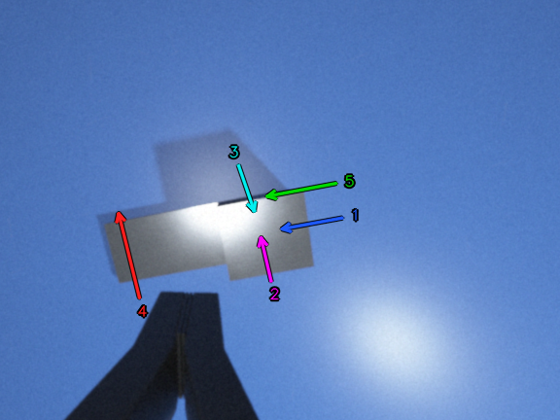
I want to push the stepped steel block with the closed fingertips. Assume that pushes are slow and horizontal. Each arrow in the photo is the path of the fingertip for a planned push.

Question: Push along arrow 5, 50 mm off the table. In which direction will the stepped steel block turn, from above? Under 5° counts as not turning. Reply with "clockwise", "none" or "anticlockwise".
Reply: anticlockwise

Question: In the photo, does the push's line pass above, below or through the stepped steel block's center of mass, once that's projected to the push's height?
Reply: Above it

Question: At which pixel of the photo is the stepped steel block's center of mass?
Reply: (240, 233)

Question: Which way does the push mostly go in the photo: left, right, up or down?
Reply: left

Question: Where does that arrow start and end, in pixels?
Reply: From (336, 183) to (267, 196)
